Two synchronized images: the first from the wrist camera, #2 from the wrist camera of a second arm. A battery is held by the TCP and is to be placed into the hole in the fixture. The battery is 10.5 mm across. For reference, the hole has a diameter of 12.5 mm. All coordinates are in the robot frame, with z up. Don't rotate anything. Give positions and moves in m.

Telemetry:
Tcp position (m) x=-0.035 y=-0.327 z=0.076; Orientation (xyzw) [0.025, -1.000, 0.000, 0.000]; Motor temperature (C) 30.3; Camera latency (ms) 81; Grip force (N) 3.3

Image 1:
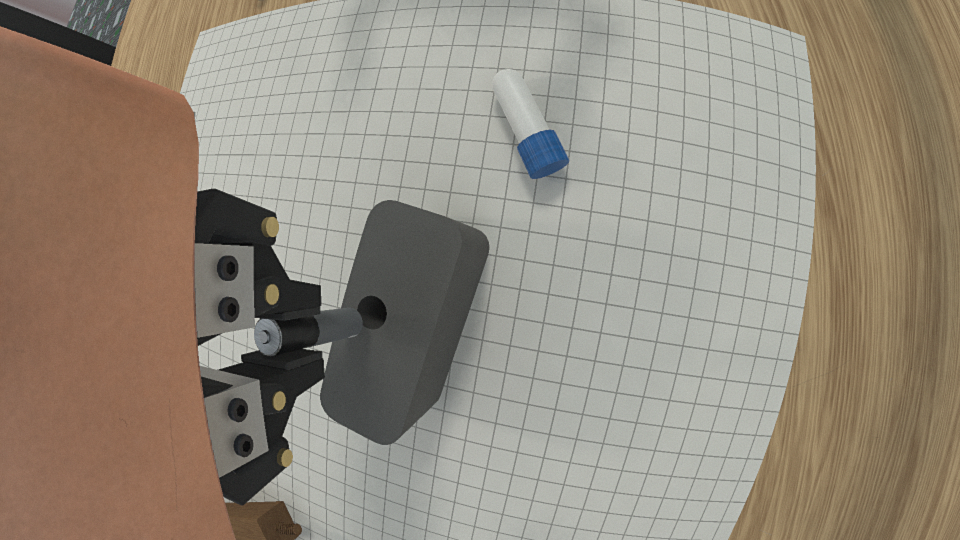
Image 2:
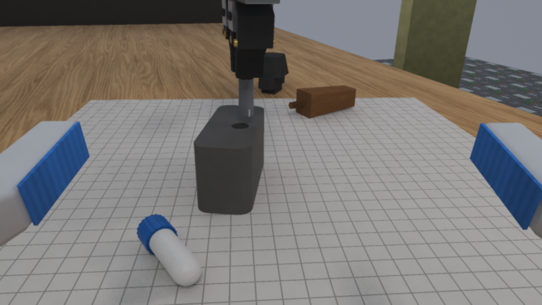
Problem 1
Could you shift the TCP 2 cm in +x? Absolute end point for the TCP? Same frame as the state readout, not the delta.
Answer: x=-0.015 y=-0.327 z=0.076
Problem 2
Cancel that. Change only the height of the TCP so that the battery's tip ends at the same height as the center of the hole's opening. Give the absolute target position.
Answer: x=-0.035 y=-0.327 z=0.069
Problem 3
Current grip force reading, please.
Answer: 3.3 N
